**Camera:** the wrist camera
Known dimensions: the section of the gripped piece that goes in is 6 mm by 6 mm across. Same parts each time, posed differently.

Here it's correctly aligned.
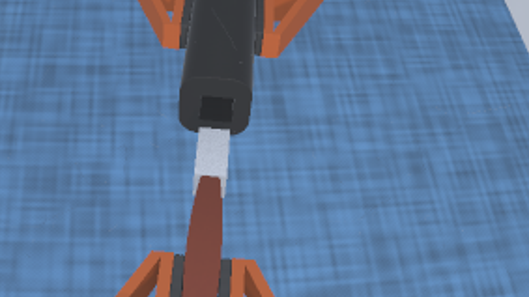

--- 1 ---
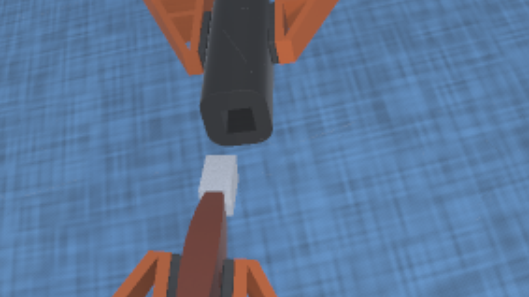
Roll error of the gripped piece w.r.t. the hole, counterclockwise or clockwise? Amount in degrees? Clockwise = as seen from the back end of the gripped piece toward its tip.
6 degrees clockwise
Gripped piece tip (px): (222, 166)
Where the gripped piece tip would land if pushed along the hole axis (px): (227, 115)

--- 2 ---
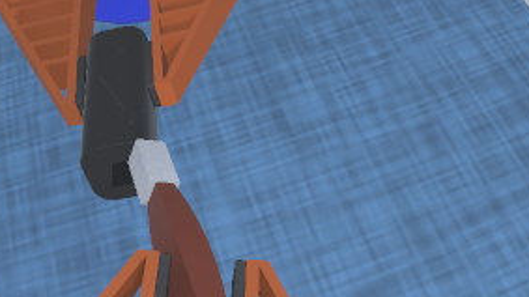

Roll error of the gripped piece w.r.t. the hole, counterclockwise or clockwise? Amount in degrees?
32 degrees clockwise
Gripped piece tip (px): (145, 151)
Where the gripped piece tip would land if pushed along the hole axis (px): (145, 144)

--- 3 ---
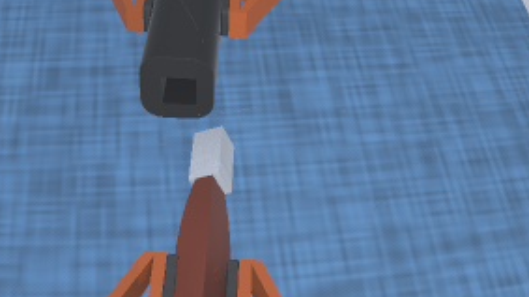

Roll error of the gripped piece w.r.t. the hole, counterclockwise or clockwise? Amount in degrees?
24 degrees counterclockwise
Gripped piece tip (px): (214, 139)
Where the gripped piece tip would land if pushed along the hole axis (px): (216, 117)

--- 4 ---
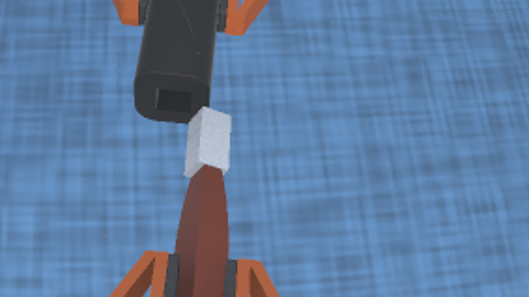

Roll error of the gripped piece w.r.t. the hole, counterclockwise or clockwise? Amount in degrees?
24 degrees clockwise
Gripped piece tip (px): (210, 118)
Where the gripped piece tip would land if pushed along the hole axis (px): (211, 102)

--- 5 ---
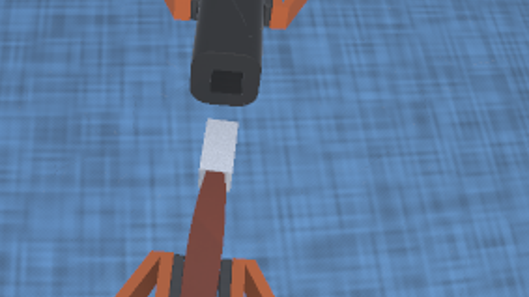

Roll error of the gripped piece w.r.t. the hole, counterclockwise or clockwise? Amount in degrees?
0 degrees
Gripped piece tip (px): (222, 129)
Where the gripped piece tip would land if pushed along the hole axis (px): (226, 72)

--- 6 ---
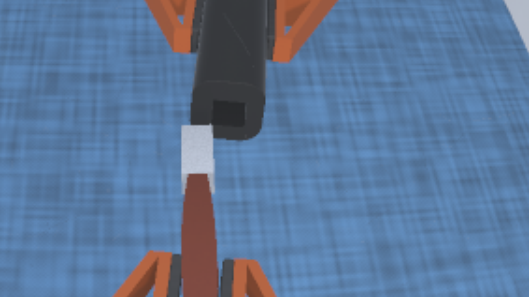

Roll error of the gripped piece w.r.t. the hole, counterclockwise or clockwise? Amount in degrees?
5 degrees counterclockwise
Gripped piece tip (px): (197, 135)
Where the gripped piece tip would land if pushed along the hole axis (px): (199, 111)

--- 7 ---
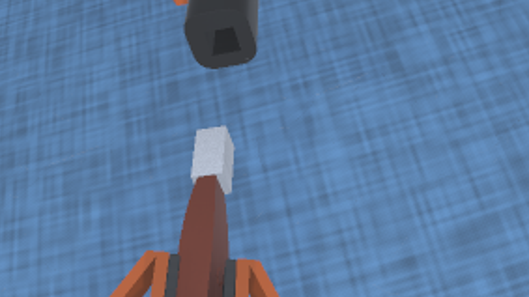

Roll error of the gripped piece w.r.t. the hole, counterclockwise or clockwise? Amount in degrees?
0 degrees
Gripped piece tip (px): (215, 137)
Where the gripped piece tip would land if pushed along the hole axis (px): (223, 46)
